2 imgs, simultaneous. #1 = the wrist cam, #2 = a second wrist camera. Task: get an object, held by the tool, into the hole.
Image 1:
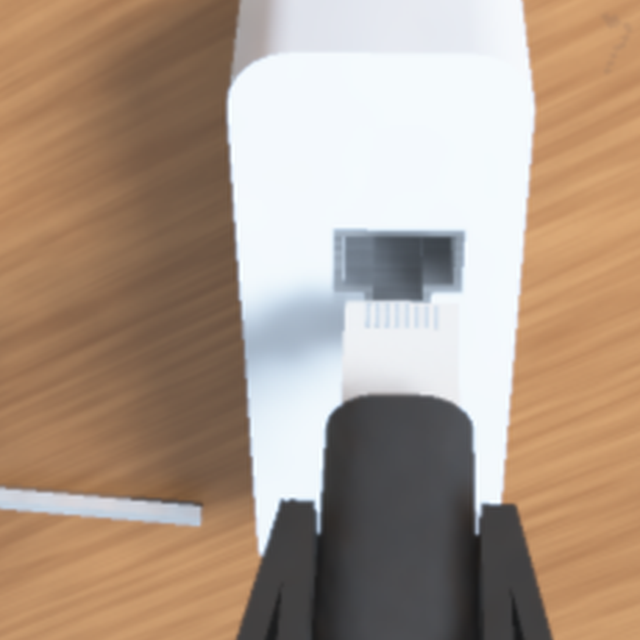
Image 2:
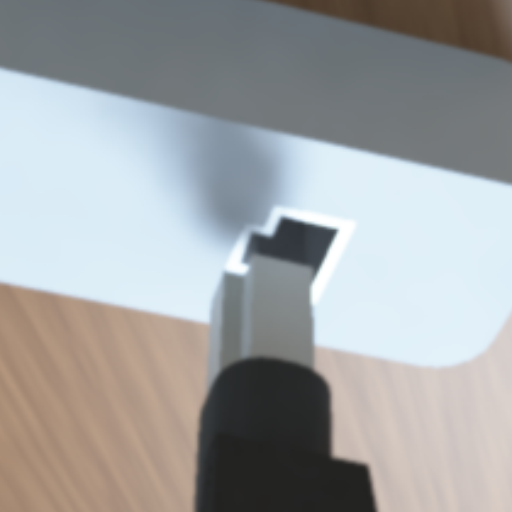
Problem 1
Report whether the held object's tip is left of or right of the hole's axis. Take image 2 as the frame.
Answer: Left
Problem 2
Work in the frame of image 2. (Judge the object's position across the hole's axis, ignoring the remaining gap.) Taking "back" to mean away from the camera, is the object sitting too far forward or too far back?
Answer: too far forward
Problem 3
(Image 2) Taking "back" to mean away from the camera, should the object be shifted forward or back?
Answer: back
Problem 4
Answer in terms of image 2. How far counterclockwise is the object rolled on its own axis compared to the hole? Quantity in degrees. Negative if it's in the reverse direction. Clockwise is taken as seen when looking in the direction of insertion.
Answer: 0
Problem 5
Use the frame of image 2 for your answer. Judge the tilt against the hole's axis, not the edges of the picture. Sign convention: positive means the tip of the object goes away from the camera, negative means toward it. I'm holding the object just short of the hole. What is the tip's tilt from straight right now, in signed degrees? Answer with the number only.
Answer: 2
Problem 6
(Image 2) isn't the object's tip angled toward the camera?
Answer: no
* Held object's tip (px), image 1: (401, 323)
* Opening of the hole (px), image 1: (398, 261)
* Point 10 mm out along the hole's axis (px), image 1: (399, 326)
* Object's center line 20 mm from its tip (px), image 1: (398, 471)
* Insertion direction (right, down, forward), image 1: [-0.01, -0.67, 0.74]
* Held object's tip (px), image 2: (266, 296)
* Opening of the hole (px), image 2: (294, 258)
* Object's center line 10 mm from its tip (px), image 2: (265, 366)
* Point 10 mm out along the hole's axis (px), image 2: (296, 326)
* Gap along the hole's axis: 6.2 mm
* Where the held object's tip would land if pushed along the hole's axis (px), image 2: (266, 254)
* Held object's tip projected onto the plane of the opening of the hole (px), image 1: (401, 283)
